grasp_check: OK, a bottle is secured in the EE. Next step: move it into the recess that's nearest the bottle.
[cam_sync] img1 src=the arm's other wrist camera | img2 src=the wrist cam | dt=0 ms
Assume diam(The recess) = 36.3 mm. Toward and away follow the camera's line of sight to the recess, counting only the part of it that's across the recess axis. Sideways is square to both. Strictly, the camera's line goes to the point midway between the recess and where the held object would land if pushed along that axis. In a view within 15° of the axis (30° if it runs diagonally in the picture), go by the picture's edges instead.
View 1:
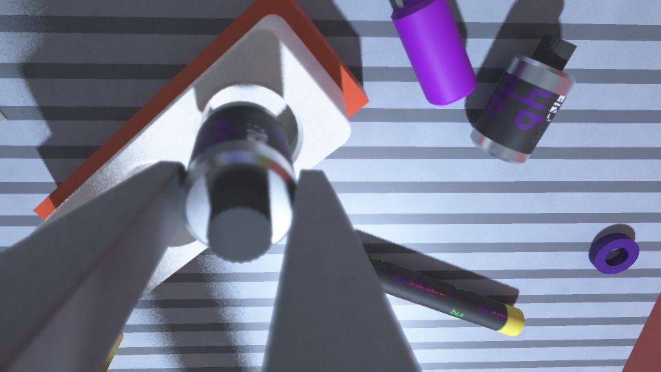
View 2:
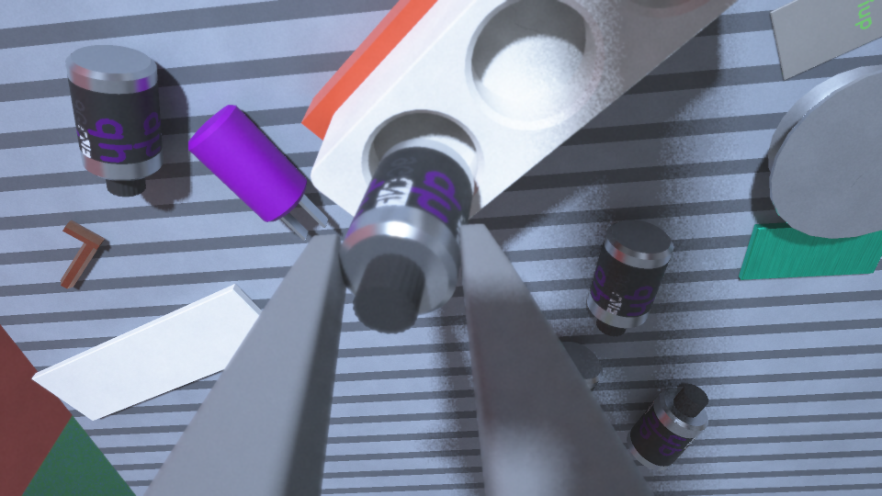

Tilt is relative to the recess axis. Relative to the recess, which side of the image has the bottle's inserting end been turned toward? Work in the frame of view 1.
Left
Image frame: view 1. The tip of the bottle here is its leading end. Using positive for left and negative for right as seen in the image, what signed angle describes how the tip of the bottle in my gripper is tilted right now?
7°
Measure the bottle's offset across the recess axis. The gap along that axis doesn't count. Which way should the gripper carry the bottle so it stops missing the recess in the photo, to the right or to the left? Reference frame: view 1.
It should carry it to the right.
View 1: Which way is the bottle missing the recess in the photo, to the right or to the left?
It's missing it to the left.
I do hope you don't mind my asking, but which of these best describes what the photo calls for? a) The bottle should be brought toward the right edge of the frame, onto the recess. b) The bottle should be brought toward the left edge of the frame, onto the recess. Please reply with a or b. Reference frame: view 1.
a
